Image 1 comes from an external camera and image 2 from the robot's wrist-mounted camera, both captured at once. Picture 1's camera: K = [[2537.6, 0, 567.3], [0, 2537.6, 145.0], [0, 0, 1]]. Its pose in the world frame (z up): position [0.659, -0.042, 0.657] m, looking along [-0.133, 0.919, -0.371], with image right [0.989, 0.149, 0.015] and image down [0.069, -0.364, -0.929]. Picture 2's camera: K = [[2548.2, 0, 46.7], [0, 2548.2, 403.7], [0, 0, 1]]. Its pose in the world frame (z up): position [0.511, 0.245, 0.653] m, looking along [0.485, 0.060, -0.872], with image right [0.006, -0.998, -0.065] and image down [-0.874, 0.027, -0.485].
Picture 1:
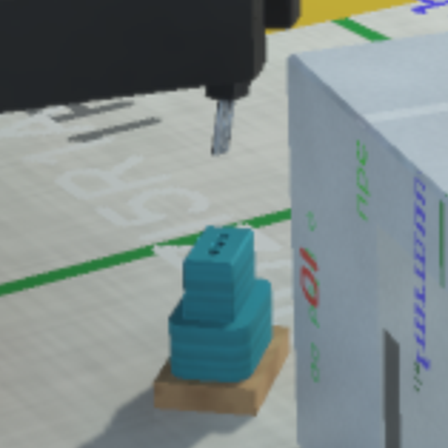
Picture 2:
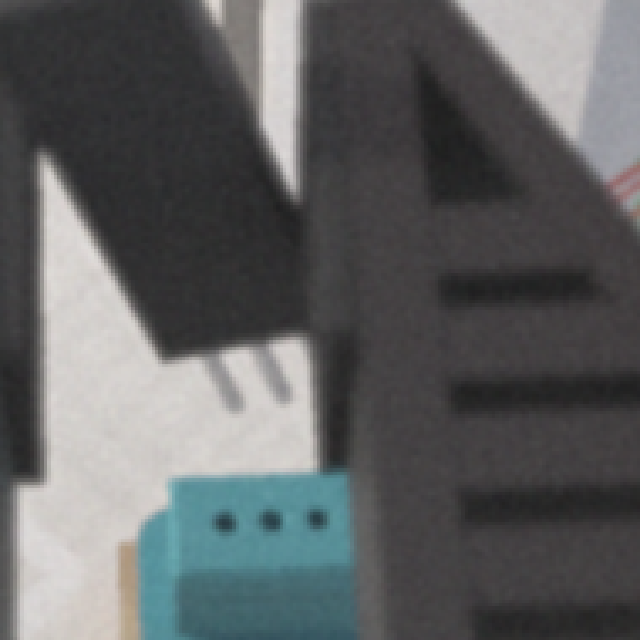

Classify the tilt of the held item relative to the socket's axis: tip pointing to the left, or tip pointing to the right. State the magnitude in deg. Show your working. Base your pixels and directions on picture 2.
Tip at (284, 397)
30 mm back along its center line: (94, 19)
If it were straight, that would be at (295, 41)
The difference has a component of 204.3 px to the left
At about 24.09 px/mm, that's 204.3 / 24.09 = 8.5 mm
Its tail end leans asin(8.5 / 30) = 16° that way, so its tip points to the right
=> Right, 16°

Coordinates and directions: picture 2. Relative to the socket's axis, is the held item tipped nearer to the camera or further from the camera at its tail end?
Further

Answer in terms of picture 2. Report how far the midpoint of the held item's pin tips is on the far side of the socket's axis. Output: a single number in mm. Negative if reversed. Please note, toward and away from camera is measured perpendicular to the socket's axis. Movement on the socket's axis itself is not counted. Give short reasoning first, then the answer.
Picture 2: tip at (284, 397), socket at (273, 520)
Picture 1: tip at (219, 153), socket at (218, 244)
Let g be the gap along the axis, d the offset away from picture 2's camera, and s the offset to the right in picture 2
s ≈ 0.4 mm
In picture 2 it looks 6.3 mm out along the axis: 0.44 g + 0.9 d = 6.3
In picture 1 it looks 11.2 mm out along the axis: 0.91 g - 0.14 d - 0.38 s = 11.2
Solving: g = 12.6 mm, d = 0.8 mm
=> 0.8

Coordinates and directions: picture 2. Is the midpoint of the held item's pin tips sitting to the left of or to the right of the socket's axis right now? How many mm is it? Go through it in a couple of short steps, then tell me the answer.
Tip at (284, 397), socket at (273, 520)
Gap along the axis ≈ 12.5 mm
Pushed straight in, it lands at (280, 507)
Its miss has a component of 7.4 px to the right
Scale that way ≈ 18.1 px/mm
Offset = 7.4 / 18.1 = 0.4 mm
=> Right, 0.4 mm

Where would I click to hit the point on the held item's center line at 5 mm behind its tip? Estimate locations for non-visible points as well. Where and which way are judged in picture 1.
(224, 113)

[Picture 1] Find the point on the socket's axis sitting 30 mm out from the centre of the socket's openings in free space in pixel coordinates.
(209, 18)

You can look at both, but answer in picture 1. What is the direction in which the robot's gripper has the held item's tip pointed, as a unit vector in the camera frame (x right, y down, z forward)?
[-0.14, 0.98, 0.11]

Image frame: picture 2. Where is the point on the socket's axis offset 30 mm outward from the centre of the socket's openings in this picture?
(280, 225)

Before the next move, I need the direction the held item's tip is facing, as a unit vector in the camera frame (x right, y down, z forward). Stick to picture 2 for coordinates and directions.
[0.34, 0.53, 0.78]

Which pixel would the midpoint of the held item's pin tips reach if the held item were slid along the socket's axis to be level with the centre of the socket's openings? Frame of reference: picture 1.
(223, 245)

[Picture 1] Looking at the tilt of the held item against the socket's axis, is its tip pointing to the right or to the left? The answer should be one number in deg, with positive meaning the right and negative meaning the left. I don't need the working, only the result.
-9

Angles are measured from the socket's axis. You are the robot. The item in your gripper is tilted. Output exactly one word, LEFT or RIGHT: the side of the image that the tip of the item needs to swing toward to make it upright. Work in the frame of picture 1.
RIGHT
